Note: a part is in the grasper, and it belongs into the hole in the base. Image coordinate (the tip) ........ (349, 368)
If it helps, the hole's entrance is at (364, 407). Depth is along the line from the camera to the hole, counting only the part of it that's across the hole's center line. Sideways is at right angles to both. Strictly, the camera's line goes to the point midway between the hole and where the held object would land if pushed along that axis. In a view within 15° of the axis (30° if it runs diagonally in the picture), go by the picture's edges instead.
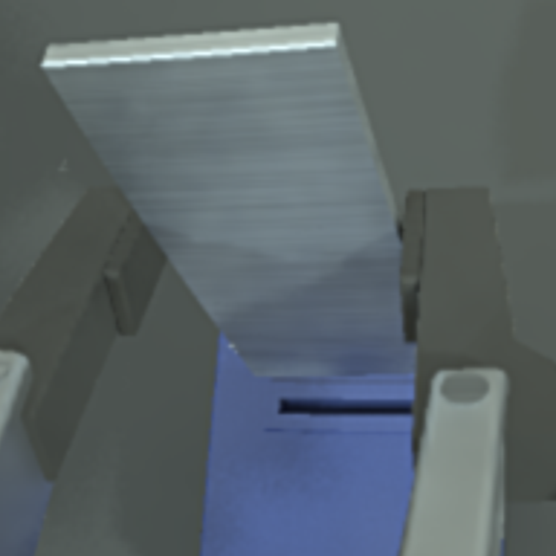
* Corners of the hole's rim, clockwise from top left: (279, 397), (452, 398), (452, 415), (278, 413)
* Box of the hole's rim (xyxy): [278, 397, 452, 415]
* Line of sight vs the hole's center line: 17 degrees
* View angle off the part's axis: 26 degrees
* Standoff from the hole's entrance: 23.8 mm
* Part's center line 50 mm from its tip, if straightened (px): (299, 237)

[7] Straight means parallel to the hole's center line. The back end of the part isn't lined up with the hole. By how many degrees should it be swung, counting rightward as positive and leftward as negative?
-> +3°

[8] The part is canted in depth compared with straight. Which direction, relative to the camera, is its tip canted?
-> Toward the camera

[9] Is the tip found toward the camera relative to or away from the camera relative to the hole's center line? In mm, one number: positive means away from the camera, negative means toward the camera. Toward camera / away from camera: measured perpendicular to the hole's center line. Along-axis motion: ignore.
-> -0.2

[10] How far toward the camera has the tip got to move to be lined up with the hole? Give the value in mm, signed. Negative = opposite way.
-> -0.2
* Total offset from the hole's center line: 0.2 mm
